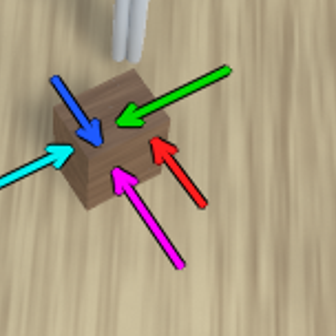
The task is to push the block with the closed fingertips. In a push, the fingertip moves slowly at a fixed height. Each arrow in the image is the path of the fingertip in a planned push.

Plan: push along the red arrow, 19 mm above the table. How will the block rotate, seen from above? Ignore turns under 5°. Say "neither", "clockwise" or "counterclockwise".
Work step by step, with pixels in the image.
The push goes from [202, 204] to [155, 141].
In the image, it goes mostly up.
The center of mass is at [109, 141]. Projected to the push's height, it's at [109, 146].
The push's line passes right of the center of mass.
Pushing up, right of the center of mass, turns it counterclockwise.
Answer: counterclockwise
